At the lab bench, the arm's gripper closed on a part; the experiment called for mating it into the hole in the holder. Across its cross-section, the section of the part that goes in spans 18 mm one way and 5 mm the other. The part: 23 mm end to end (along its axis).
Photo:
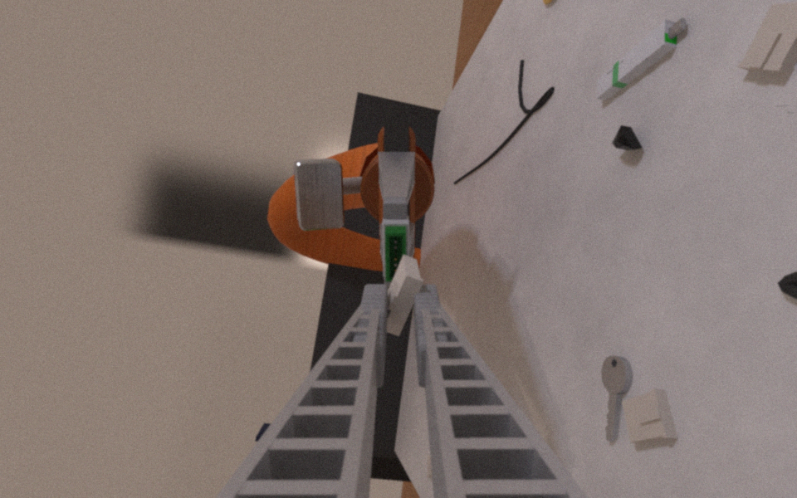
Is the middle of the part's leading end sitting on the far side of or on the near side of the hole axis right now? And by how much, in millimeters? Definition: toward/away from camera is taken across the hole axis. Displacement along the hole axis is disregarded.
Near side, 0.2 mm

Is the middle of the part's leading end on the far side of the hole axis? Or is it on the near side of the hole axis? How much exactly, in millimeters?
Near side, 0.2 mm

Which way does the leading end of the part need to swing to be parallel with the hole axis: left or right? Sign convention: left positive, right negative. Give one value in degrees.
-2

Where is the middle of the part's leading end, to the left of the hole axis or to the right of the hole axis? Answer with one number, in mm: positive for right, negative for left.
1.9

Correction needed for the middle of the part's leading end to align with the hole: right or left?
Left

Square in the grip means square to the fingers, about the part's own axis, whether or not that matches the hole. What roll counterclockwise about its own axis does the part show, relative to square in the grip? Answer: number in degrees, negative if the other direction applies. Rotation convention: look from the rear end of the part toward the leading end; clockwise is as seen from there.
-22

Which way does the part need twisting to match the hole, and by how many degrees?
Counterclockwise, 22°

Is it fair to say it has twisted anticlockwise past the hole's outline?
No
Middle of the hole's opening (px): (395, 257)
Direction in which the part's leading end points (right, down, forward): [-0.03, -0.30, 0.95]
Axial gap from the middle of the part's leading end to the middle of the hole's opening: 25.1 mm
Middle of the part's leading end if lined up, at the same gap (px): (395, 279)
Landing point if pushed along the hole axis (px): (400, 257)
